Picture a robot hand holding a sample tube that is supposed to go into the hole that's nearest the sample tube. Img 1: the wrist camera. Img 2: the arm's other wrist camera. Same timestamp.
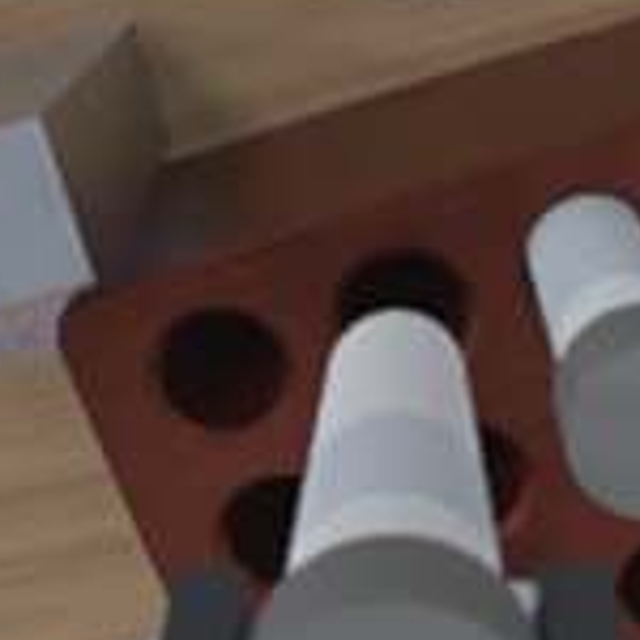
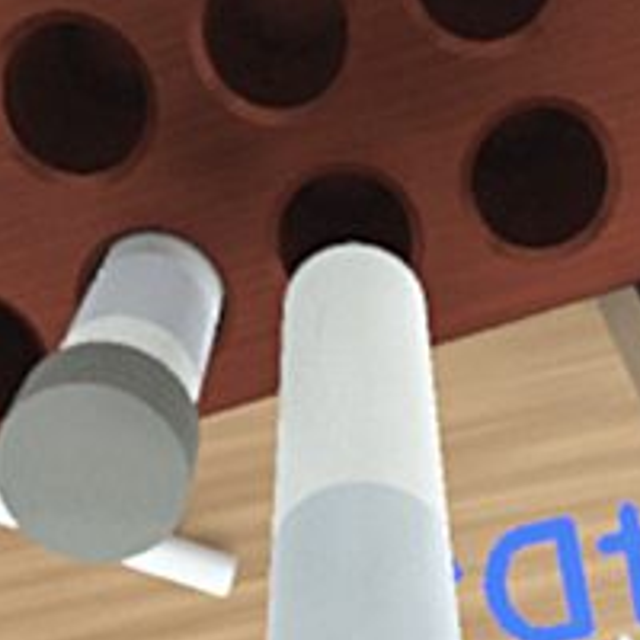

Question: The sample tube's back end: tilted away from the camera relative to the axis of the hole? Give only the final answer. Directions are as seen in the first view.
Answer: No
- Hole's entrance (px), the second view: (344,245)
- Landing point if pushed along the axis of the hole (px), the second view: (354,253)
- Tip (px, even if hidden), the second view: (354,307)
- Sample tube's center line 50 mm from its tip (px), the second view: (362,607)
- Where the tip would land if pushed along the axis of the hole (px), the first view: (395,312)
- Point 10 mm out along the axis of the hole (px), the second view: (344,270)
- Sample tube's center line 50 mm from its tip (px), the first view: (395,526)
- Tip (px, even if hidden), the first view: (397,376)
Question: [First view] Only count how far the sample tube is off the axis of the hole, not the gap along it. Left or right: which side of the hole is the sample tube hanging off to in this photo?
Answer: left
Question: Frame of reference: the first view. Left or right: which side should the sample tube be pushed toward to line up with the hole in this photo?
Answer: right
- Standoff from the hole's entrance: 20.1 mm
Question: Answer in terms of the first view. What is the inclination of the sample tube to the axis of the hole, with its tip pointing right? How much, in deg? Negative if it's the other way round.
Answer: 0
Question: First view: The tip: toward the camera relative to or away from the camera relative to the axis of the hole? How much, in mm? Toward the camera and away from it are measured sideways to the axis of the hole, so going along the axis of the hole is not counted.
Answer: Toward, 0.9 mm
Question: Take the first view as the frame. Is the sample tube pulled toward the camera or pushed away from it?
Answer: pulled
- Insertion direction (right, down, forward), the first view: [-0.04, -0.47, 0.88]
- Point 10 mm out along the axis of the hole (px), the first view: (405,349)
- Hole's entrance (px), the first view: (404,319)
